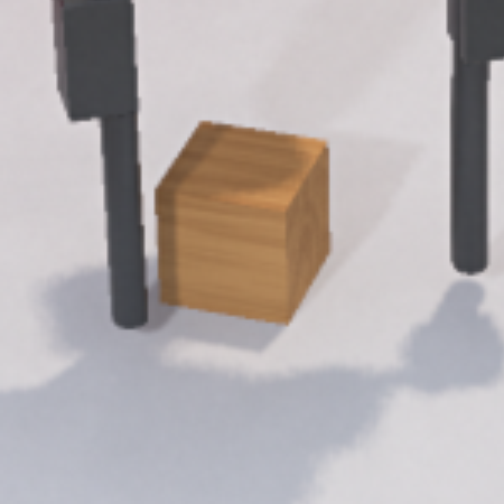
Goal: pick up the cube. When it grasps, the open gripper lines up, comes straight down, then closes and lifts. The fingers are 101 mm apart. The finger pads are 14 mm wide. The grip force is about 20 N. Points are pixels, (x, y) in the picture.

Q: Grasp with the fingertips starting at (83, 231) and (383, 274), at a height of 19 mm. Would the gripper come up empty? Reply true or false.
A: false
